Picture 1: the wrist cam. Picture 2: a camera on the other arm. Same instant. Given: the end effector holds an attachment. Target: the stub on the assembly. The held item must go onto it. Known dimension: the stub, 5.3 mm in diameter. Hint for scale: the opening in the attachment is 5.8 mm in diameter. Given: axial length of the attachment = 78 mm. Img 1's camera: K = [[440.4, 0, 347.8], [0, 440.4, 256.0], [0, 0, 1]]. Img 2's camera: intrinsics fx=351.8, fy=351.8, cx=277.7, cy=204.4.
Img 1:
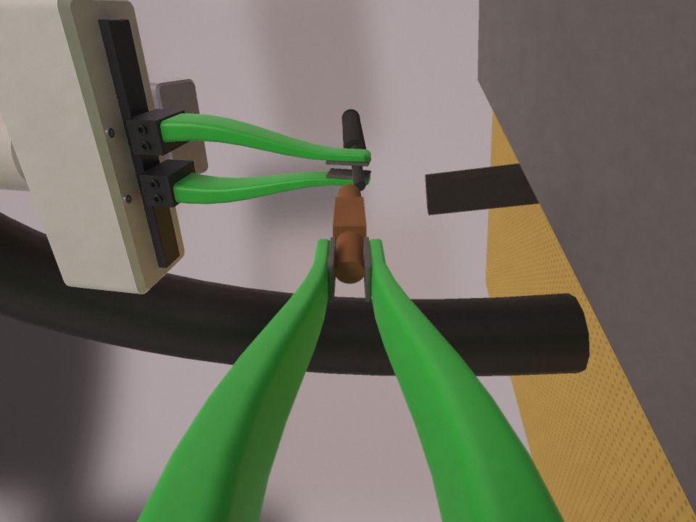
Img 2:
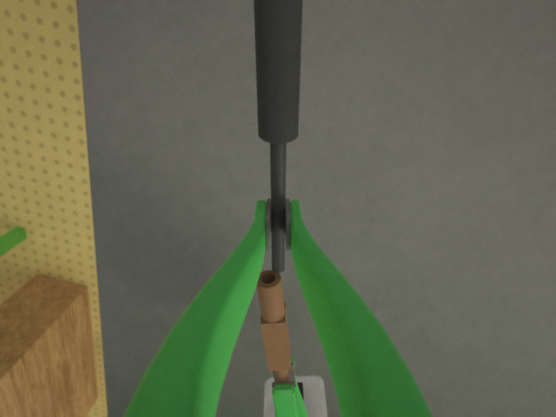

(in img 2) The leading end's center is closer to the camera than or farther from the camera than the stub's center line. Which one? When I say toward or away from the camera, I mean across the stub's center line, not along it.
Closer
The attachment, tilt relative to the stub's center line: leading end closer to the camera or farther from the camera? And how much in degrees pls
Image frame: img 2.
Farther, 1°
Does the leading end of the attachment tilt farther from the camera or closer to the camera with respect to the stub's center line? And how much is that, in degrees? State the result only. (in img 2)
Farther, 1°
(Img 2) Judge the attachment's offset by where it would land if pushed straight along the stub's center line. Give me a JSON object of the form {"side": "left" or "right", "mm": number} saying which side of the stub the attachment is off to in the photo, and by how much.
{"side": "left", "mm": 4}
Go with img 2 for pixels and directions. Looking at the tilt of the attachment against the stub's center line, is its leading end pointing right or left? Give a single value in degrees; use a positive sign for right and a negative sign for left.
-5
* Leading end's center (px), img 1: (349, 195)
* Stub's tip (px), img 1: (359, 186)
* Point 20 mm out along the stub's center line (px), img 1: (361, 203)
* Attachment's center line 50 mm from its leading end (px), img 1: (349, 236)
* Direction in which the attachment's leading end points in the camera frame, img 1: [0.00, -0.41, 0.91]
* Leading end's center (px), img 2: (268, 278)
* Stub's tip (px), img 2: (278, 269)
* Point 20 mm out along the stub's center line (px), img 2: (278, 302)
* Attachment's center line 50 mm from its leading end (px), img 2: (279, 354)
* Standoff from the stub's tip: 0.001 m
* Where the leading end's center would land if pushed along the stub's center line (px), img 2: (268, 277)
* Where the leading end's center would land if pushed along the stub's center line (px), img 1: (349, 194)
